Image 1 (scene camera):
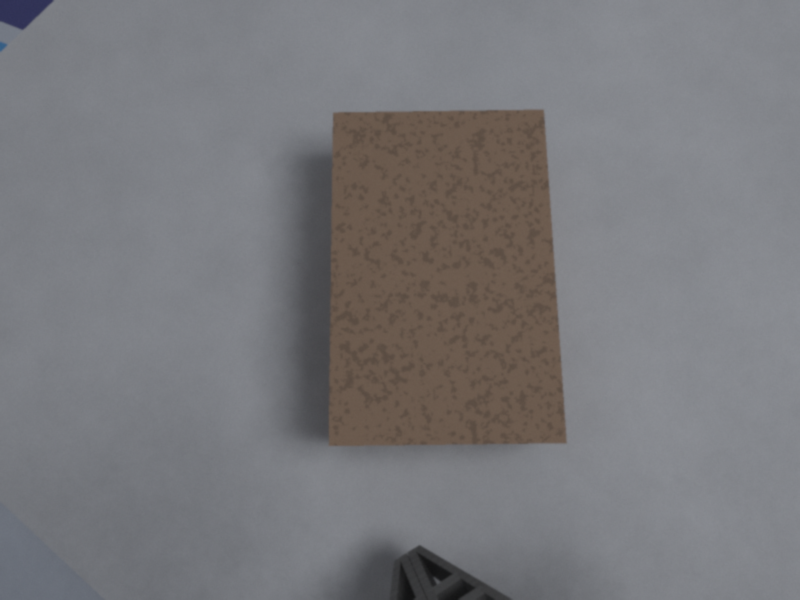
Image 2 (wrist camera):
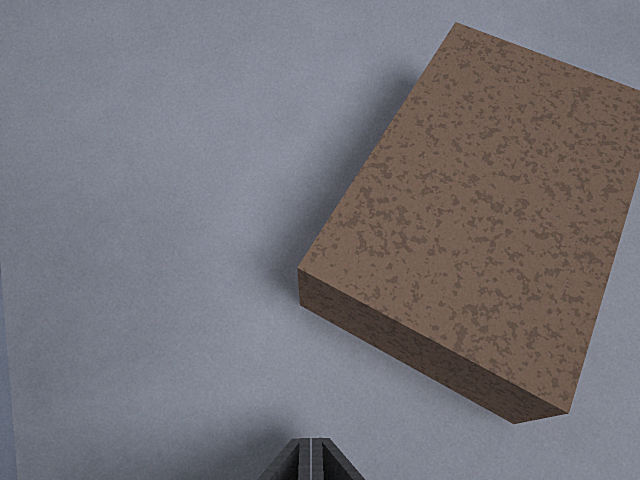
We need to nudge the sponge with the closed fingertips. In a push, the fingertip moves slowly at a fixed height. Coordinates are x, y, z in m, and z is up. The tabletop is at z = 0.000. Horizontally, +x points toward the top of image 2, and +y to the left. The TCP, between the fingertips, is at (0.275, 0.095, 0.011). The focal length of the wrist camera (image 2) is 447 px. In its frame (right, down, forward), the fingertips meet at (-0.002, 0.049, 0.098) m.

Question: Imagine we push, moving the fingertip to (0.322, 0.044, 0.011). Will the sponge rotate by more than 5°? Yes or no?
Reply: Yes
